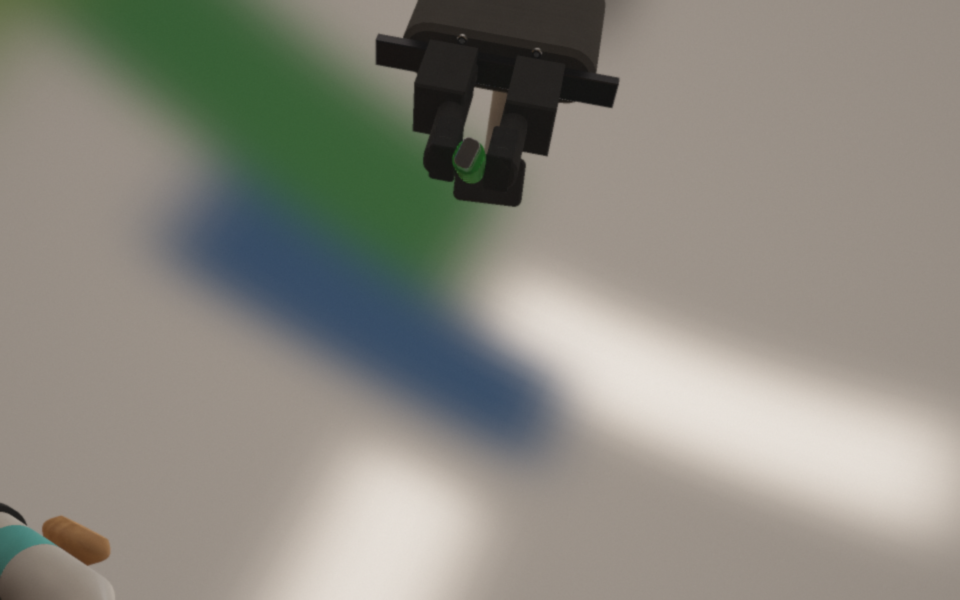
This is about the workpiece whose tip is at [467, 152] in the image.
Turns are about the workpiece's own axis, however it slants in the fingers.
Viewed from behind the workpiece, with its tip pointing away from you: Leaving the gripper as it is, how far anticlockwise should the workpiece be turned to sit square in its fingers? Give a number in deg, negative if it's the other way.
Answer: -16
